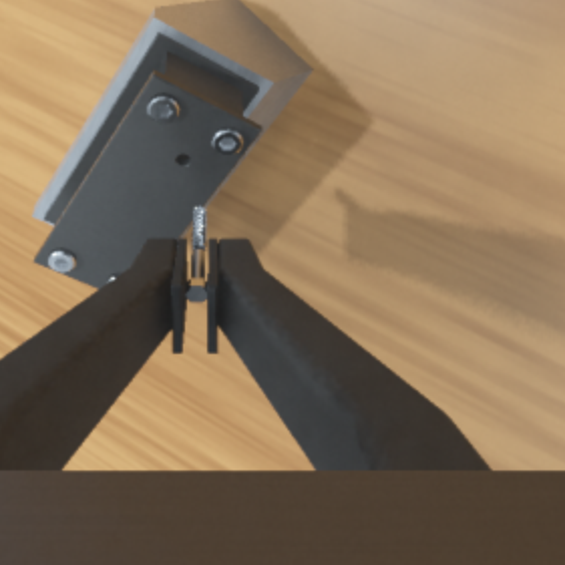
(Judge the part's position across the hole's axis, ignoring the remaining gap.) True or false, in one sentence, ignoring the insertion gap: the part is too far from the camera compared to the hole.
True, it is too far from the camera.

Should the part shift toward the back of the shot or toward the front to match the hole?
Toward the front

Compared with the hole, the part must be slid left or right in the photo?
Left

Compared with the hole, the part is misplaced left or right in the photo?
Right

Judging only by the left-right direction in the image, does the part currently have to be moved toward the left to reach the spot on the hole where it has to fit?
Yes
